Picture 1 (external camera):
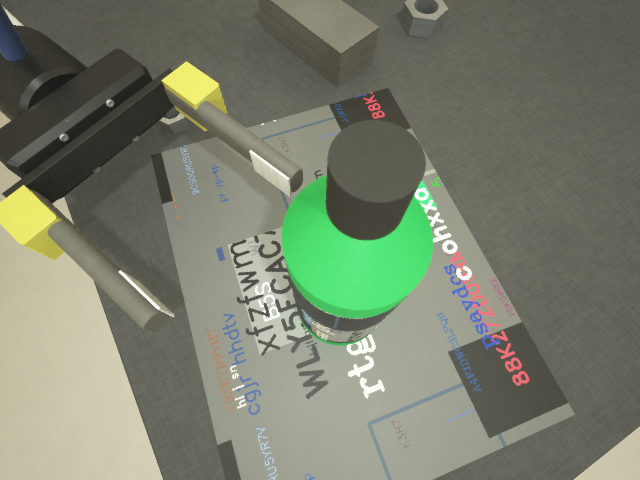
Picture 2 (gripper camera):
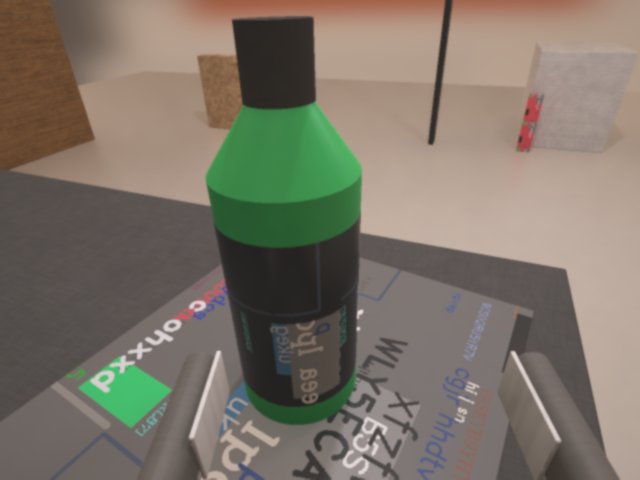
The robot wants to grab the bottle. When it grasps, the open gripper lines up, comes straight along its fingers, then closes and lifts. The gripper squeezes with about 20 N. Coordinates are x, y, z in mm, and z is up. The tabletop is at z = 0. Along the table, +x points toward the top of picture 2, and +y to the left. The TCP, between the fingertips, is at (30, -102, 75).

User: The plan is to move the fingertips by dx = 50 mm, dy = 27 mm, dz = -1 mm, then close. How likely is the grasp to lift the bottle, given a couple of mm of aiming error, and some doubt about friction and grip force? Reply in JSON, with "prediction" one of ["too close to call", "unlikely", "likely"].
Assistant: {"prediction": "too close to call"}
